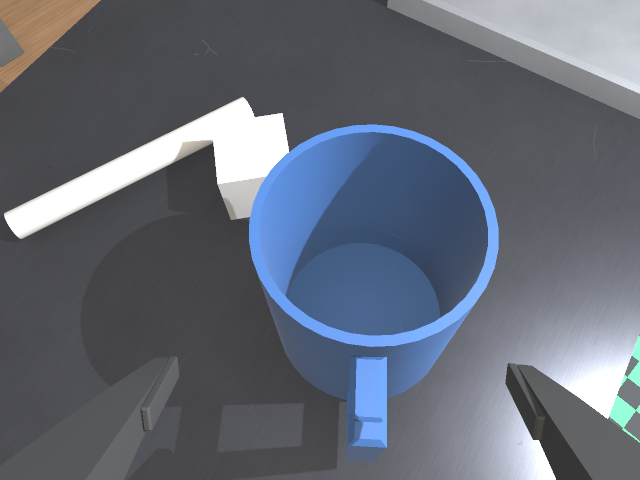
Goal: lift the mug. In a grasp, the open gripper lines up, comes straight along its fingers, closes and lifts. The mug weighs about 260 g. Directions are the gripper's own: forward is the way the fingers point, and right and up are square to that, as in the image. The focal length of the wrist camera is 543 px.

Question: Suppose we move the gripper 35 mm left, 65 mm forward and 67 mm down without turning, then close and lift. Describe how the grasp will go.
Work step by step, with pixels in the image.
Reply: Open fingertips: (154, 419) and (353, 424)
Their height above the table: 37 mm
Way in: a finger hits the mug at (358, 454).
Answer: A finger hits the mug on the way in.

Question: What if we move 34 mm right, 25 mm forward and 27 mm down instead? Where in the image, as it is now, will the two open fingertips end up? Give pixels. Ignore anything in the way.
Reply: (319, 399) and (585, 405)
